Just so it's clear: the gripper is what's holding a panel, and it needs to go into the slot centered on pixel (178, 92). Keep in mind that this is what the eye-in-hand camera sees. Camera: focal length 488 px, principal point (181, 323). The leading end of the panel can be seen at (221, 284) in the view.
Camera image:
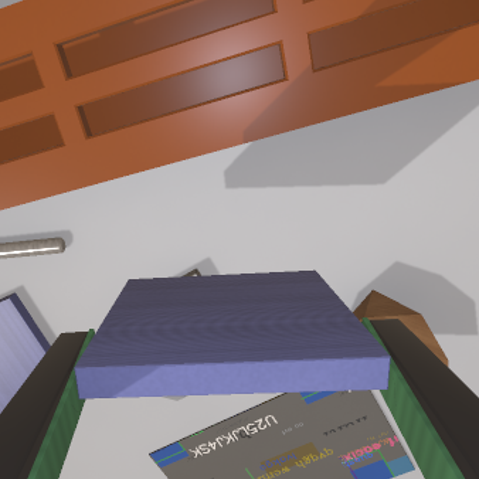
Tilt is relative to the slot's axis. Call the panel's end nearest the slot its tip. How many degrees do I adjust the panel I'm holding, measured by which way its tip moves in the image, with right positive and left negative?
2.2°
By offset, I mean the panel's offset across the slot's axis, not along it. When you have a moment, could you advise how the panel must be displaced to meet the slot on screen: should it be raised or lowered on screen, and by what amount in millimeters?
Raised, 42.7 mm
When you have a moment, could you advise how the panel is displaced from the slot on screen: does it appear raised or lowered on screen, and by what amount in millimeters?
Lowered, 42.7 mm
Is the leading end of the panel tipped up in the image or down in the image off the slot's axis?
Down
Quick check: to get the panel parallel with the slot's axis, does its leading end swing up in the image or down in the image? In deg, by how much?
7.3 degrees up
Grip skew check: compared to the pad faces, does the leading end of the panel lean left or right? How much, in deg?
0.0 degrees
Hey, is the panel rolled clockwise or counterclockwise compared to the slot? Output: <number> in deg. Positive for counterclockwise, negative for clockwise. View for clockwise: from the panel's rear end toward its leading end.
-11.2
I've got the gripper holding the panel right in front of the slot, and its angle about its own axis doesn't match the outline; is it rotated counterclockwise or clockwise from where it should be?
It's rotated 11.2° clockwise from where it should be.
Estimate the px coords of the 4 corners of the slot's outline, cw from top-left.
(76, 106), (280, 43), (286, 78), (86, 137)
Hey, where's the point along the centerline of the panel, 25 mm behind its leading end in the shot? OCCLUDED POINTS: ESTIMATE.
(224, 317)
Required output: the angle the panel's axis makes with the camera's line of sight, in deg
15.3
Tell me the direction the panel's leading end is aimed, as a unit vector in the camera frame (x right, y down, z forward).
[0.05, -0.34, 0.94]
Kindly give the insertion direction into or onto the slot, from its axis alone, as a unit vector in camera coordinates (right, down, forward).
[0.09, -0.45, 0.89]
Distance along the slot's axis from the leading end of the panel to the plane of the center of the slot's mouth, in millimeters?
Hard to tell from nearly end-on: roughly 0 to 13 mm. A look from the side would help.
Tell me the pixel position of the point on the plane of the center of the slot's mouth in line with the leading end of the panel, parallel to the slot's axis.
(221, 271)
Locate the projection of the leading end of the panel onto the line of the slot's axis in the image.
(173, 94)
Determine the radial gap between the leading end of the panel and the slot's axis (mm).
44.2
